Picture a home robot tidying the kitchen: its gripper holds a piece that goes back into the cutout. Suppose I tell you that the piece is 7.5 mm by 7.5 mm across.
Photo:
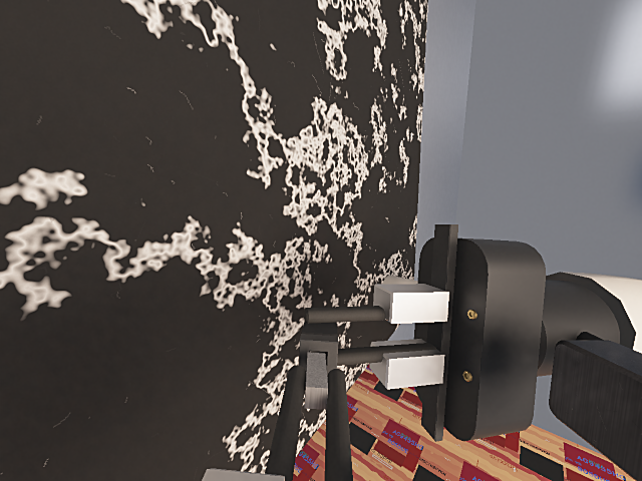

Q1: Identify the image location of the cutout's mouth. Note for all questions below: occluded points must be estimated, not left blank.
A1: [318, 360]
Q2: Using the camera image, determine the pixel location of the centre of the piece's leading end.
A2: [315, 361]
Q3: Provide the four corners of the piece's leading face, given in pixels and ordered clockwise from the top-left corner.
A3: [307, 352], [325, 353], [323, 370], [306, 369]
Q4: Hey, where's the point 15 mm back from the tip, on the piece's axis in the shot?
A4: [316, 382]
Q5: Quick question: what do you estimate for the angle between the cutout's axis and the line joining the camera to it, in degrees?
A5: 27
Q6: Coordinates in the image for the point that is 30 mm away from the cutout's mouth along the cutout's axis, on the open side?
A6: [314, 404]
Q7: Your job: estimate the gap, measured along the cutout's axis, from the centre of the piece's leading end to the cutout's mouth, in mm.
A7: 4.8
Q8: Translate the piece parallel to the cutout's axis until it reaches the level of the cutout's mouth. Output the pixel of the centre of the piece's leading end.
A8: [316, 356]
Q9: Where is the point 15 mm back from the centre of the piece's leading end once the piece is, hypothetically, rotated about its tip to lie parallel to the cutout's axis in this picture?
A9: [313, 381]
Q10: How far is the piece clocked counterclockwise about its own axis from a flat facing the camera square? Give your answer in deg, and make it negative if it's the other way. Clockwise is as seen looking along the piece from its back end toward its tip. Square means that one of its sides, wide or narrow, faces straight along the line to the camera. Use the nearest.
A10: -5
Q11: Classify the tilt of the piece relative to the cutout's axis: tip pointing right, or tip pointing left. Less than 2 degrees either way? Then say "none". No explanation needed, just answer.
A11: left
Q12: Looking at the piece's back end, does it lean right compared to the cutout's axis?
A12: yes
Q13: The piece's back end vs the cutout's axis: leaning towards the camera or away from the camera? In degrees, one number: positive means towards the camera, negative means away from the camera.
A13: -1
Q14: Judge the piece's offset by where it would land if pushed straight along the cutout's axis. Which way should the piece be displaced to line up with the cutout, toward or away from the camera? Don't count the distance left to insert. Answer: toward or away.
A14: away
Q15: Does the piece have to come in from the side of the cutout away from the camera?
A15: No
